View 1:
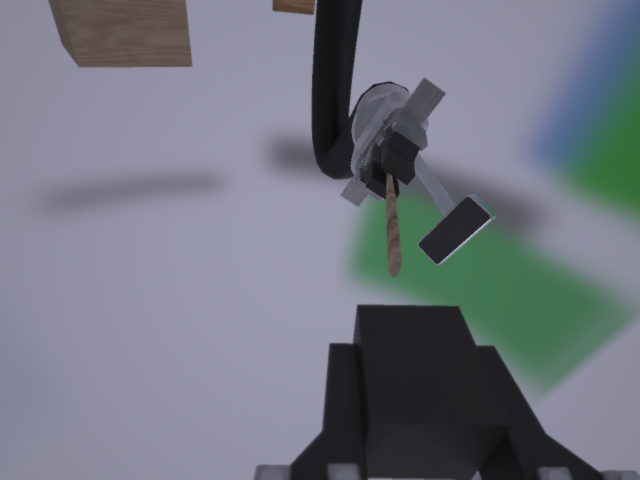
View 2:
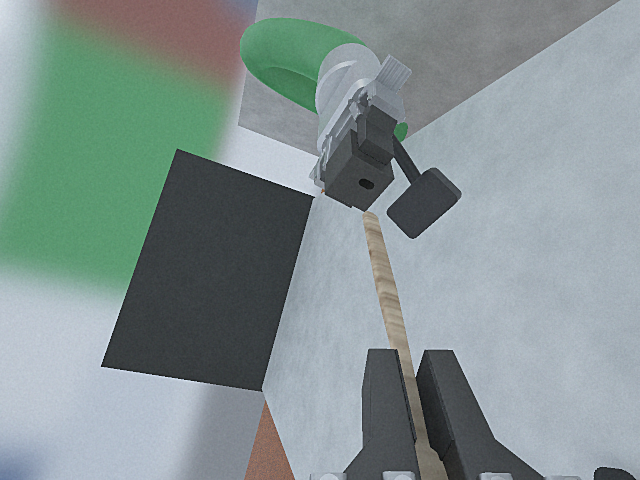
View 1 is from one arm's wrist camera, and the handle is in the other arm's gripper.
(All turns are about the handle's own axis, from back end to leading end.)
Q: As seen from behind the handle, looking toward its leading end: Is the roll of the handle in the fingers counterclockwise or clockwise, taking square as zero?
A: Clockwise
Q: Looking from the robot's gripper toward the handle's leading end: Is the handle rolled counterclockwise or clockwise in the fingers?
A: Clockwise
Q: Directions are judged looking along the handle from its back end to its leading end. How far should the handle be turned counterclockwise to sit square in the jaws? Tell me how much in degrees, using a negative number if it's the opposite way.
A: 21
